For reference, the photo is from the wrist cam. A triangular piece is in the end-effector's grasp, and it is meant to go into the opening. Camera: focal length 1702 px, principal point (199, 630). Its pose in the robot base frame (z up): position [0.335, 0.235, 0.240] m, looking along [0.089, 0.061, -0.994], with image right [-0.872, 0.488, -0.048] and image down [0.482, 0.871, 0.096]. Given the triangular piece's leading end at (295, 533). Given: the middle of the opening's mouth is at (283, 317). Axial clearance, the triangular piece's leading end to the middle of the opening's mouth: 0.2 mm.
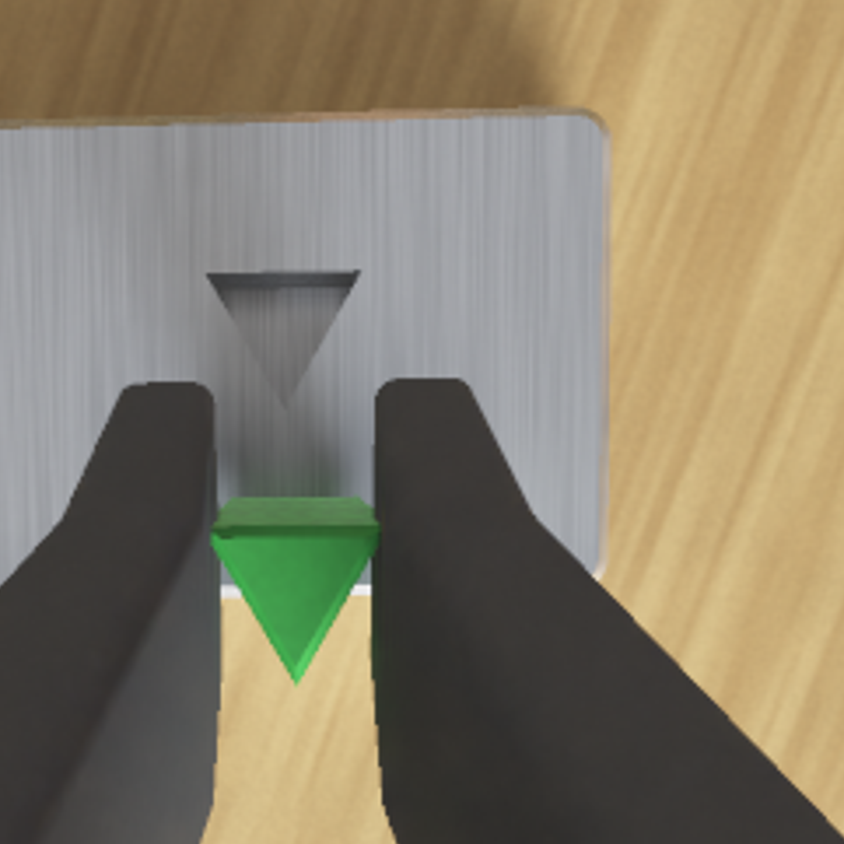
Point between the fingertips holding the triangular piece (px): (295, 534)
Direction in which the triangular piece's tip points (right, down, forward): [0.06, -0.11, 0.99]
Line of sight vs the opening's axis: 5°
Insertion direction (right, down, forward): [0.05, -0.10, 0.99]
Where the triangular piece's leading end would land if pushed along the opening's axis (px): (295, 533)
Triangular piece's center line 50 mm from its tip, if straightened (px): (301, 564)

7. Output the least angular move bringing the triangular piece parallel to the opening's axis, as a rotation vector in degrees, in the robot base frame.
[1, -1, 0]

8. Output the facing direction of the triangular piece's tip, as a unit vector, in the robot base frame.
[-0.01, -0.01, -1.00]

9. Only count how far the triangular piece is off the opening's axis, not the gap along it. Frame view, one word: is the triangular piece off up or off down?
down

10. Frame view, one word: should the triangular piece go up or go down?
up

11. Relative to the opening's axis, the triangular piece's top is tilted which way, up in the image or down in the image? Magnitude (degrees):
Down, 1°

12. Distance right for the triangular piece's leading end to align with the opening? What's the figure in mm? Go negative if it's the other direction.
-1.2

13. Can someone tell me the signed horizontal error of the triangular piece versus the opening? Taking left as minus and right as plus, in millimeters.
+1.2 mm

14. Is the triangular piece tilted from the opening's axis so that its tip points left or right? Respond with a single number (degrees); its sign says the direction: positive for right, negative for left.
0
